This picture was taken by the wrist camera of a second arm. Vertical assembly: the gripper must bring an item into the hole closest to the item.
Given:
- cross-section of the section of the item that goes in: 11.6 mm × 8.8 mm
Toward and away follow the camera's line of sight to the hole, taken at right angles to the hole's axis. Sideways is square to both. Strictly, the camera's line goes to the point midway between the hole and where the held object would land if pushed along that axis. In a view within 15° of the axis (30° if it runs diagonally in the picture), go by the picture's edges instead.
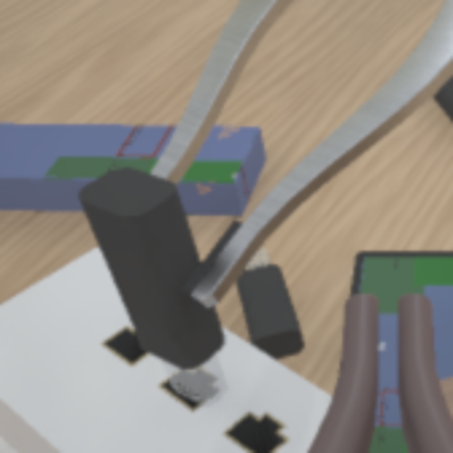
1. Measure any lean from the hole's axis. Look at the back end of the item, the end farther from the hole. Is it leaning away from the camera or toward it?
Away

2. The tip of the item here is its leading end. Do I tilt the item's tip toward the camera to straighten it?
No.

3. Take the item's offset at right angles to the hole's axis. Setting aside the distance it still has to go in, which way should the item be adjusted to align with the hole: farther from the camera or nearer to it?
Farther

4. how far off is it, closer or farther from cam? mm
closer, 2.4 mm

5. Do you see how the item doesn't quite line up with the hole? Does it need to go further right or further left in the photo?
It needs to go further left.

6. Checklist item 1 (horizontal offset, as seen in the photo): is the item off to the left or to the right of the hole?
Right
